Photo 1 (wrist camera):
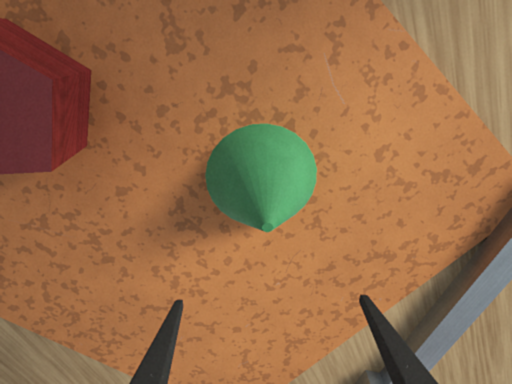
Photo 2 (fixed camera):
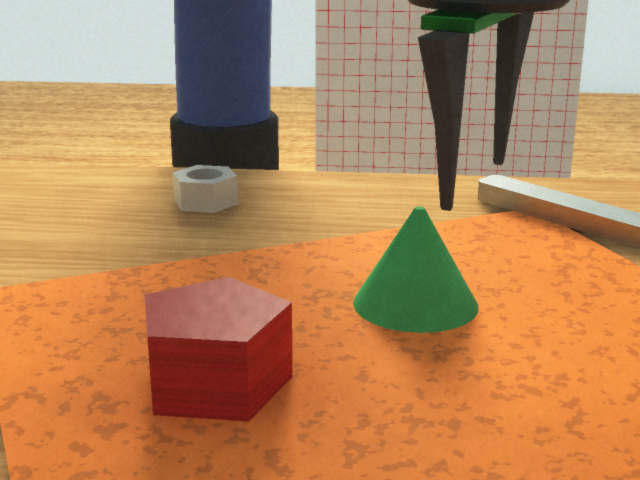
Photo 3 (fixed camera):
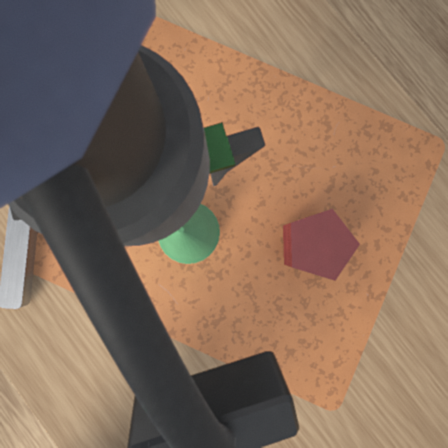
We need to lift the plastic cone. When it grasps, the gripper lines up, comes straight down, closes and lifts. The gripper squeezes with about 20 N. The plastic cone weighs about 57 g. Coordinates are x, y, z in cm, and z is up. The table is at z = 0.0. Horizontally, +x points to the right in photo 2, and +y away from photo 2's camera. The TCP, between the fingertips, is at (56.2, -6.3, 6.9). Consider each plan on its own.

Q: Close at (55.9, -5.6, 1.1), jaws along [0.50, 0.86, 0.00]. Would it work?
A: No.

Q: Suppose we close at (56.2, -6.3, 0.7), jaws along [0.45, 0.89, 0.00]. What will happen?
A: It slips out as the fingers close.

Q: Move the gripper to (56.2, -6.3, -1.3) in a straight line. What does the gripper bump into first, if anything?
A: The table

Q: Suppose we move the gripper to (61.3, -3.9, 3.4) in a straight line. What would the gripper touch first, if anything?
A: Nothing
